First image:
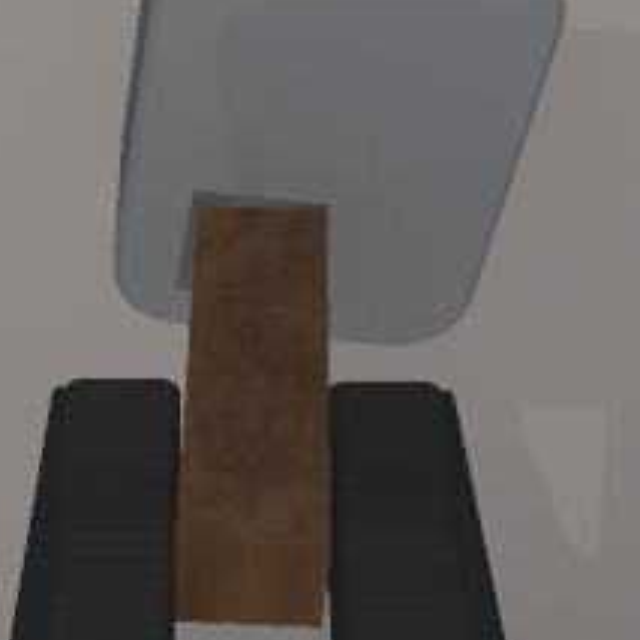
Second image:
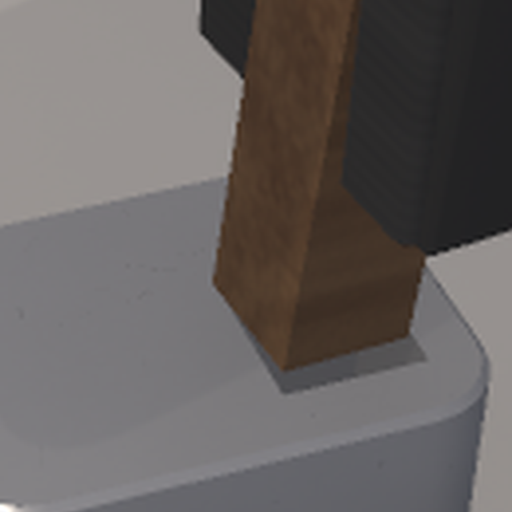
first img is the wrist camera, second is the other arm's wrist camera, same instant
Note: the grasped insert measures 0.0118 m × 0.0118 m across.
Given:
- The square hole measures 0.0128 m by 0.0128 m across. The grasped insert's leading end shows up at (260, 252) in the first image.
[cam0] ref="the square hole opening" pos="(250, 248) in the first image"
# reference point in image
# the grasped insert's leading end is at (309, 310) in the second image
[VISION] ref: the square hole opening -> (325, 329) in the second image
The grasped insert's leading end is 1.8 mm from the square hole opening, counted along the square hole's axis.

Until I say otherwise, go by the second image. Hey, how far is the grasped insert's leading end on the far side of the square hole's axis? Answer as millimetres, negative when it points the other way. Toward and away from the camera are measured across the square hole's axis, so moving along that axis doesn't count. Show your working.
The second image: tip at (309, 310), square hole at (325, 329)
The first image: tip at (260, 252), square hole at (250, 248)
Let g be the gap along the axis, d the offset away from the second image's camera, and s the offset to the right in the second image
s ≈ -1.4 mm
In the second image it looks 1.4 mm out along the axis: 0.76 g + 0.65 d = 1.4
In the first image it looks 0.9 mm across the axis (right is positive): 0.81 d - 0.59 s = 0.9
Solving: g = 1.8 mm, d = 0.1 mm
Answer: 0.1

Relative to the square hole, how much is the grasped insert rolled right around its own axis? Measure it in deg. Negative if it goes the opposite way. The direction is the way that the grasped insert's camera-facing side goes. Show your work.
Across its tip, its midline runs from (247, 327) to (370, 293)
Matched to the square hole, that would run from (242, 321) to (374, 299)
So it's rolled about 8° right
Answer: 8

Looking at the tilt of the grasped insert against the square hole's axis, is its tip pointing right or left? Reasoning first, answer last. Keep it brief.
Tip at (309, 310)
10 mm back along its center line: (328, 212)
If it were straight, that would be at (317, 212)
The difference has a component of 11.0 px right
At about 12.72 px/mm, that's 11.0 / 12.72 = 0.9 mm
Its back end leans asin(0.9 / 10) = 5° that way, so its tip points left
Answer: left
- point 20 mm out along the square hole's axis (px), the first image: (255, 406)
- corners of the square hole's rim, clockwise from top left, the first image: (193, 190), (329, 205), (305, 303), (175, 289)
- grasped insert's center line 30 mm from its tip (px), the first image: (252, 525)
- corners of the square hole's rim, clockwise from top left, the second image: (224, 298), (365, 265), (429, 360), (283, 395)
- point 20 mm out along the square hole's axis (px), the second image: (343, 128)
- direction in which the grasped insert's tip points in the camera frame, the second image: [-0.08, 0.68, 0.73]
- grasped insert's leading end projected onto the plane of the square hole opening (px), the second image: (308, 327)
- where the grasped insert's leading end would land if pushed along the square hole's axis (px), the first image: (259, 239)

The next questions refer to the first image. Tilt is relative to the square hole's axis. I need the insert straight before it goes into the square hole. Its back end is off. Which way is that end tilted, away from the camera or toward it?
Away from the camera.

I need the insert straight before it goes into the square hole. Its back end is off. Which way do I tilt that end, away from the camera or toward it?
Toward the camera.

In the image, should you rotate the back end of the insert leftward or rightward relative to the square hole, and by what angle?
Rightward, 3°

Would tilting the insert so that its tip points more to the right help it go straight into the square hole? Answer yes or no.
no
